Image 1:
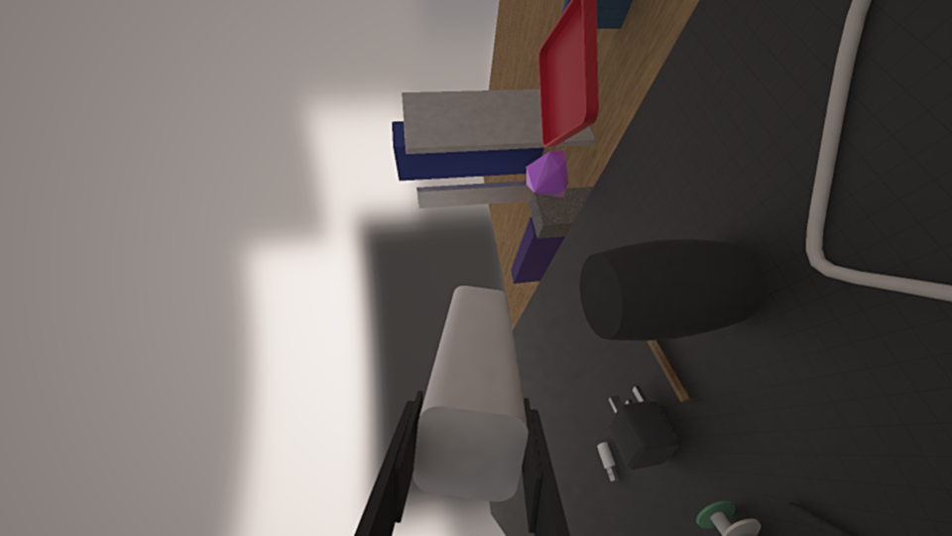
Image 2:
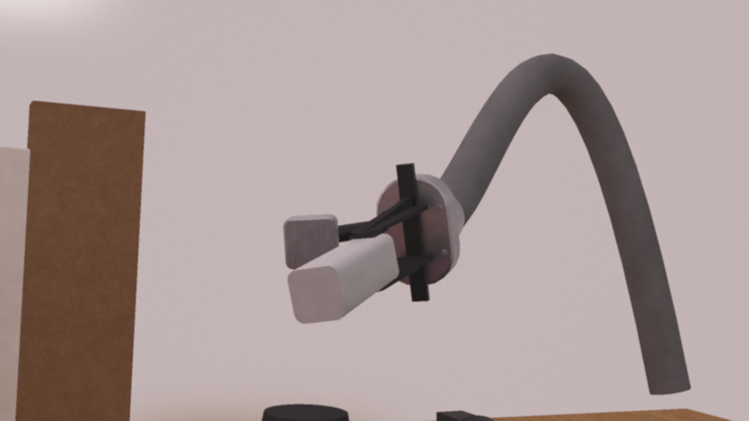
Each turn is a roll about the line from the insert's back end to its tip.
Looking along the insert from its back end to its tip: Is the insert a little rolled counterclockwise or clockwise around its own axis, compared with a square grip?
clockwise

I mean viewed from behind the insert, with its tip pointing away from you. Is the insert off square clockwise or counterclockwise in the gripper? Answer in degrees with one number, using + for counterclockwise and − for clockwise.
-4

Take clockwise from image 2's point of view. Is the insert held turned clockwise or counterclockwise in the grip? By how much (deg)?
4° counterclockwise
